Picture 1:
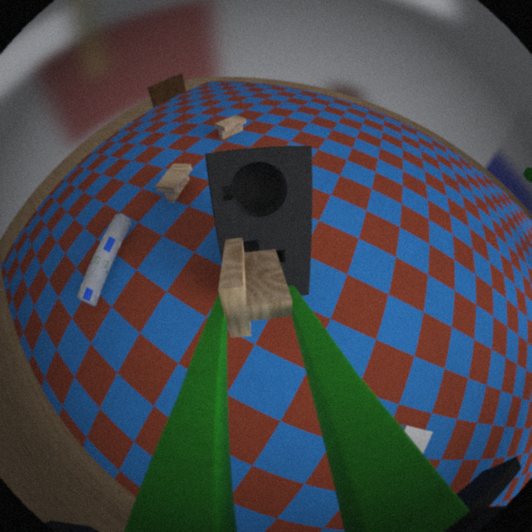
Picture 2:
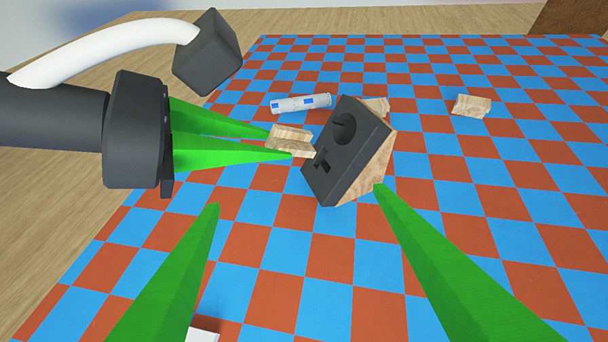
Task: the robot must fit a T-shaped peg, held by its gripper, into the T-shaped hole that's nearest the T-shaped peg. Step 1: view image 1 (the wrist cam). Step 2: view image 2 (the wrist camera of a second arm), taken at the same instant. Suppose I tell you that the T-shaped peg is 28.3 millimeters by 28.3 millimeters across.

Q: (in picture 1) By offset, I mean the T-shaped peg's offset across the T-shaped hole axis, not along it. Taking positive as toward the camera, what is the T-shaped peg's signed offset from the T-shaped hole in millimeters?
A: +15 mm

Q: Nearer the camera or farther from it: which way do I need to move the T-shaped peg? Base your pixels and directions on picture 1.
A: Farther from it.

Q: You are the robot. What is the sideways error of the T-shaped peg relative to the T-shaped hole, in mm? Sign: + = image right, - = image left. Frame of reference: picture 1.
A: -8 mm

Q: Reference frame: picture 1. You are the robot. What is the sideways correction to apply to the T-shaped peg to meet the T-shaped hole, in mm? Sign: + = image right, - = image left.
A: +8 mm
